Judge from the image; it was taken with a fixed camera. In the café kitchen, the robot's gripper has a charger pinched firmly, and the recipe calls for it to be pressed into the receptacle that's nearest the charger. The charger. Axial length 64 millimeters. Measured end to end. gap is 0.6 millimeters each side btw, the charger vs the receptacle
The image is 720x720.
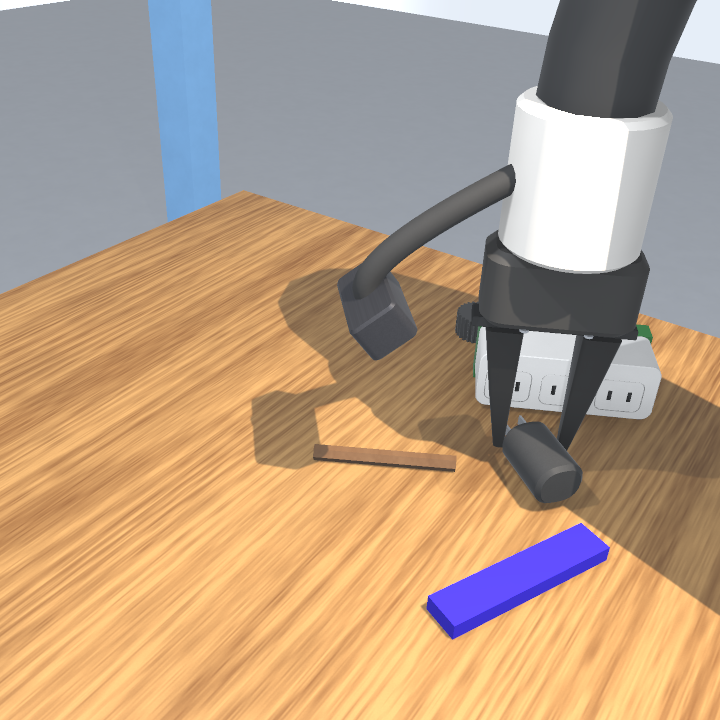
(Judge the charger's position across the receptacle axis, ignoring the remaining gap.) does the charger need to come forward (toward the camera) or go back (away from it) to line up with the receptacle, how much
forward, 1.2 mm

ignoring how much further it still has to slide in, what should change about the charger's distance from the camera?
make it closer

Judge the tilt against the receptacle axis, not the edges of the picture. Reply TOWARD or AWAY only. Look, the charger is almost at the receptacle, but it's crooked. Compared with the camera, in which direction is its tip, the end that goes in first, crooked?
TOWARD

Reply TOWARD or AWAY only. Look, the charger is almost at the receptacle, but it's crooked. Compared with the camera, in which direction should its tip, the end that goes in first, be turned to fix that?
AWAY

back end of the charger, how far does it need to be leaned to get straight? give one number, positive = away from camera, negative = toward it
-6°

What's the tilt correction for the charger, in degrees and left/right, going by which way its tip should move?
24° right

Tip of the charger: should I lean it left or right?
Right.

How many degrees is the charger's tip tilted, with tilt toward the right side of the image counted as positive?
-24°
